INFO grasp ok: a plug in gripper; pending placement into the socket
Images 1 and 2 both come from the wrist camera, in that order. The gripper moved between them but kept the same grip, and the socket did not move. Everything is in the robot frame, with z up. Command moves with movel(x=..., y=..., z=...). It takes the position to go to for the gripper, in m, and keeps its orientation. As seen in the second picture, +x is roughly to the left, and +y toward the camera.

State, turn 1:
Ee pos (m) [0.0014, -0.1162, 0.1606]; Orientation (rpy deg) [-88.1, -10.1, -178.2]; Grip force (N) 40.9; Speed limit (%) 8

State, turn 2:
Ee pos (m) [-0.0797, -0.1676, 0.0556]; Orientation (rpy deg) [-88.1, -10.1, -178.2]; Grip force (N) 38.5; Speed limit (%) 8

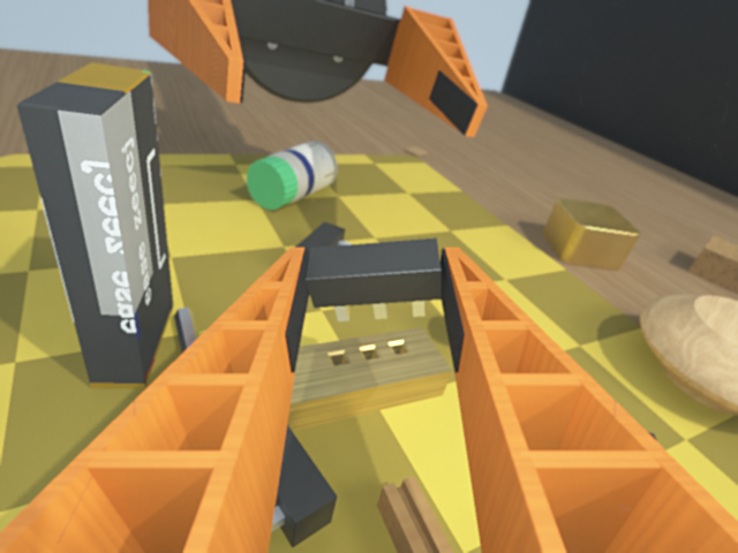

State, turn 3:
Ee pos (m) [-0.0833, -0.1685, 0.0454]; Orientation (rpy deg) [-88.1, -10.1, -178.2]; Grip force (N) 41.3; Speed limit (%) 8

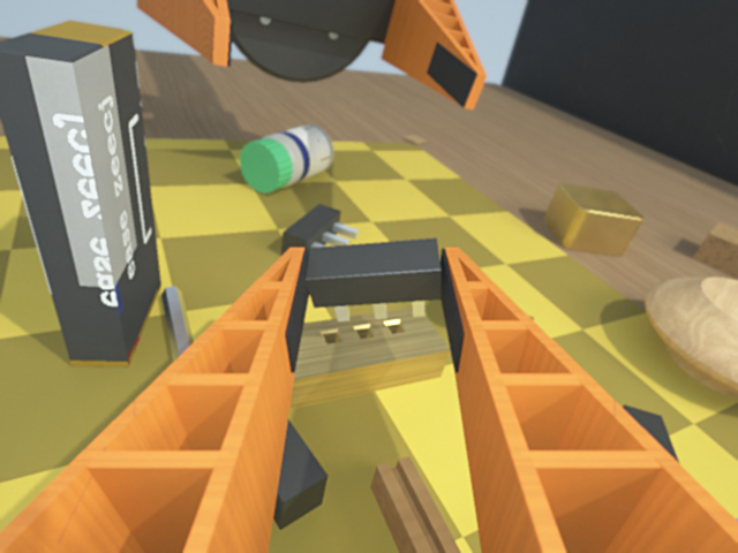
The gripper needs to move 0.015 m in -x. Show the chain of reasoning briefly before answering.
Now at [-0.0833, -0.1685, 0.0454]
Move by [-0.0150, 0.0000, 0.0000]
x: -0.0833 - 0.0150 = -0.0983
y: -0.1685 + 0.0000 = -0.1685
z: 0.0454 + 0.0000 = 0.0454
=> movel(x=-0.0983, y=-0.1685, z=0.0454)
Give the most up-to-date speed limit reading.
8%
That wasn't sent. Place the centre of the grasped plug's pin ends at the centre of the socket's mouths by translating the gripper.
movel(x=-0.0800, y=-0.1742, z=0.0323)
